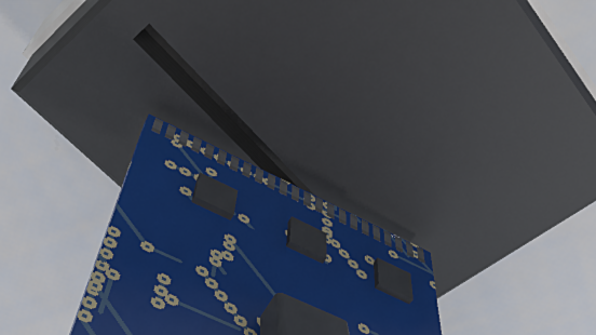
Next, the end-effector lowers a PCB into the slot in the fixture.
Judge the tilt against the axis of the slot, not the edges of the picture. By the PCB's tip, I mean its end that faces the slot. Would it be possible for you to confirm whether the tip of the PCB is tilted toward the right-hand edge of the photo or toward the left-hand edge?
It is tilted toward the right-hand edge.
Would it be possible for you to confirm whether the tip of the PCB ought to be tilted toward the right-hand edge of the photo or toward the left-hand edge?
It ought to be tilted toward the left-hand edge.
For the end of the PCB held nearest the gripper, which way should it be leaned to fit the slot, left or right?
right
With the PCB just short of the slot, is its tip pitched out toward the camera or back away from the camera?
Out toward the camera
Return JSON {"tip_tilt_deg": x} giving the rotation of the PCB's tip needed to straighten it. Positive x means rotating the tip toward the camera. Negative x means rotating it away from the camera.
{"tip_tilt_deg": -2}
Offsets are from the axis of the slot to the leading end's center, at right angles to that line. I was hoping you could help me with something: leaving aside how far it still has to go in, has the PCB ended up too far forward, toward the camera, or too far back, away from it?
back
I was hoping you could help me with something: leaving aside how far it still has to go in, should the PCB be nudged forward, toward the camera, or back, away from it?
forward
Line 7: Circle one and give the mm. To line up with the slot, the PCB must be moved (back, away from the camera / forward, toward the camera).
Forward, toward the camera, 4.2 mm
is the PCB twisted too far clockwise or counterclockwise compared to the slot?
counterclockwise
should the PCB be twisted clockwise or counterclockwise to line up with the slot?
clockwise
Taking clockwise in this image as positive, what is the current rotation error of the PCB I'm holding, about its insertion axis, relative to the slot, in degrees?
-21°
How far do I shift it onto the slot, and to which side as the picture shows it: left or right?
4.8 mm to the left
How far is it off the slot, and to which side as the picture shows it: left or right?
4.8 mm to the right
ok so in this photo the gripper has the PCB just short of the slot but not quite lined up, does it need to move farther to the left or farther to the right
farther to the left
